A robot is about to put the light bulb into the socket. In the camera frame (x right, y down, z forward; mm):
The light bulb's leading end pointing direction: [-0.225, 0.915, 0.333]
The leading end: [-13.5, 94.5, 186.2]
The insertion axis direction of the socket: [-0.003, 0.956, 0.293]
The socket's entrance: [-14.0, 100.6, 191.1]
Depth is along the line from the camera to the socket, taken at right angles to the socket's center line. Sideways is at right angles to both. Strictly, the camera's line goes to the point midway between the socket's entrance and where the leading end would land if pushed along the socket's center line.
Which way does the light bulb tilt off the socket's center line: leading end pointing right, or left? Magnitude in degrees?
left, 13 deg
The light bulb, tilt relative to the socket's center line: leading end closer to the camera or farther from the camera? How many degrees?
farther, 4 deg
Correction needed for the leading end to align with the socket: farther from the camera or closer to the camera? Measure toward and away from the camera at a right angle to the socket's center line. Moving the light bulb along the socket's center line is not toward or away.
farther
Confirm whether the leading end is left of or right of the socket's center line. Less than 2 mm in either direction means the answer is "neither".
neither
